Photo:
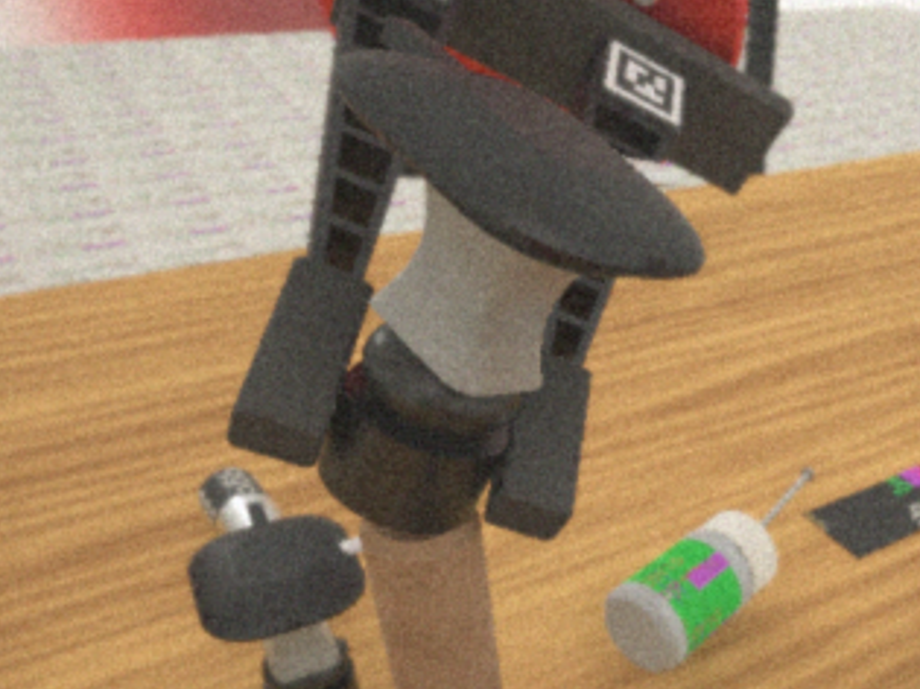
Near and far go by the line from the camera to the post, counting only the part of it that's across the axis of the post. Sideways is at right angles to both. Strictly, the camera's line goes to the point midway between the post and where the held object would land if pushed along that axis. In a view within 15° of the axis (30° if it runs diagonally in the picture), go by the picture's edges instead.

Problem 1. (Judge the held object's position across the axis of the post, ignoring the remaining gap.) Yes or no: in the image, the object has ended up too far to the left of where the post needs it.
Yes

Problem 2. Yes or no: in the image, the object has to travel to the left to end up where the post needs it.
No

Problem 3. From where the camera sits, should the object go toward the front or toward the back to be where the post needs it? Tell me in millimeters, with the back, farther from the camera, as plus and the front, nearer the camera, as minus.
-1.7 mm

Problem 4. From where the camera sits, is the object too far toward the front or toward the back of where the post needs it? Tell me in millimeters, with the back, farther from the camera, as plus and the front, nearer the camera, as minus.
+1.7 mm

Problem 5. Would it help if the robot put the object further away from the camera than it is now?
No

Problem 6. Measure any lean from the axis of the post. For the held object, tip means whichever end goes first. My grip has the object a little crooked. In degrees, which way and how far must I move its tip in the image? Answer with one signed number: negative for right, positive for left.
-25°

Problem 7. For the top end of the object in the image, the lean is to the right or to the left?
right

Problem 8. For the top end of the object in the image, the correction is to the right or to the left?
left
